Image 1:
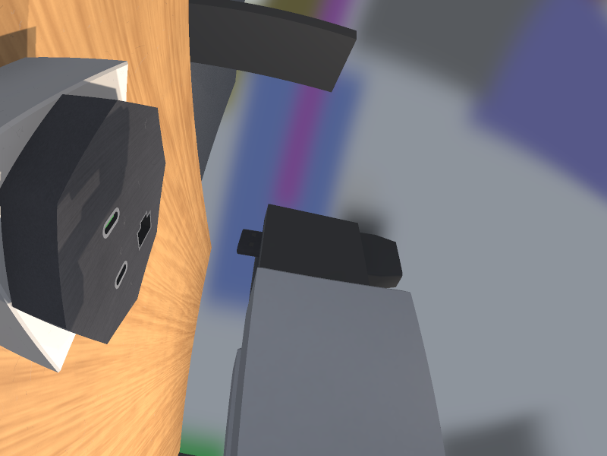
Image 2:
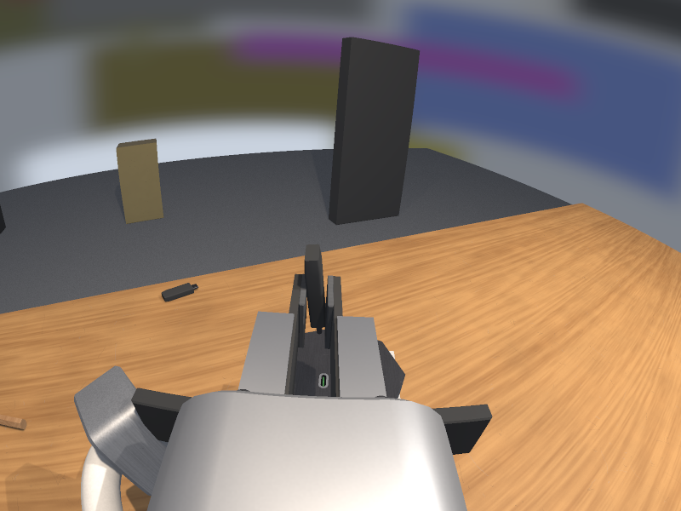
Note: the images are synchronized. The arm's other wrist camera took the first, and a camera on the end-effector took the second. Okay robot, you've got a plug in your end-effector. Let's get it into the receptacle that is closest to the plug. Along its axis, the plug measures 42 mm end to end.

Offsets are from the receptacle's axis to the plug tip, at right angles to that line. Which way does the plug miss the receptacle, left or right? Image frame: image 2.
left
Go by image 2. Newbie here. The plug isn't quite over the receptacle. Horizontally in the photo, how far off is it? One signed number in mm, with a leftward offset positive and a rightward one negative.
+3.6 mm
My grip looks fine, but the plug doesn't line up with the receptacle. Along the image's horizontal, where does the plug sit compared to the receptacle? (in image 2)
To the left of it.
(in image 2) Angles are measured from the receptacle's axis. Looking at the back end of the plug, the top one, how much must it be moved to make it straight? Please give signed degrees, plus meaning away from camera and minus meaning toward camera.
+3.6°
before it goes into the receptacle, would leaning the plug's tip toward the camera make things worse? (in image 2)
no
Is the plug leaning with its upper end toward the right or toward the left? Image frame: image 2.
Its upper end is leaning toward the left.
